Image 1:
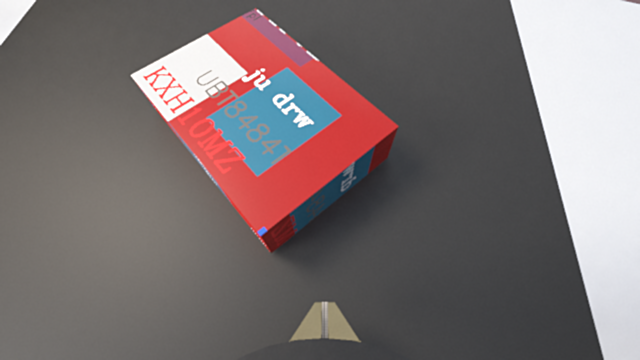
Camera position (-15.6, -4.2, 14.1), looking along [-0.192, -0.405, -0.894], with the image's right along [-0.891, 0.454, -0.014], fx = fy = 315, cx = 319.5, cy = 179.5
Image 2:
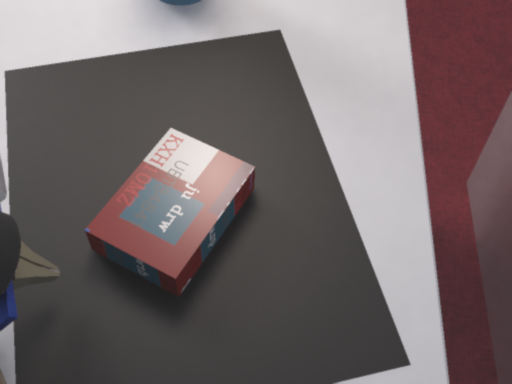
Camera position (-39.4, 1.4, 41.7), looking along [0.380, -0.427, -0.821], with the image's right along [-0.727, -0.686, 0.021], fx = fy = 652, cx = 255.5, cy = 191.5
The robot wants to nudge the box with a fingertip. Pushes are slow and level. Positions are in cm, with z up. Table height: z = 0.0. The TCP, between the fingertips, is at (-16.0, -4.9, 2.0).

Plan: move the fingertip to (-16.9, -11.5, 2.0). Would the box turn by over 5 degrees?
No
